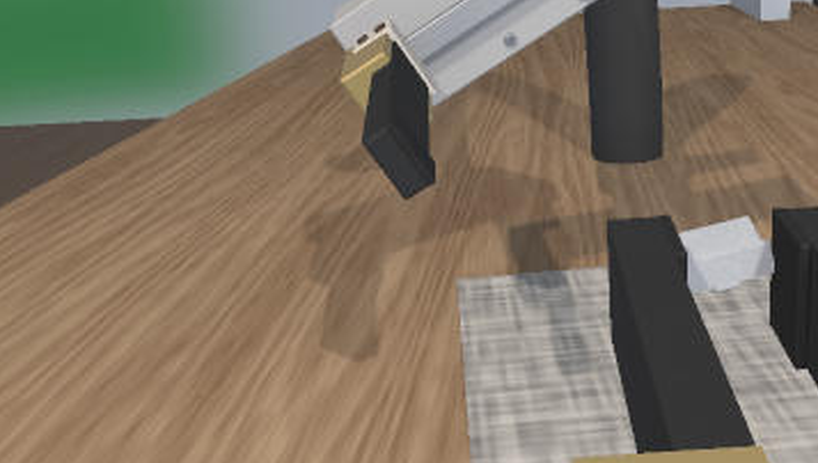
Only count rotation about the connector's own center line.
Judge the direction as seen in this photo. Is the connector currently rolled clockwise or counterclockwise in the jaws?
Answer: counterclockwise
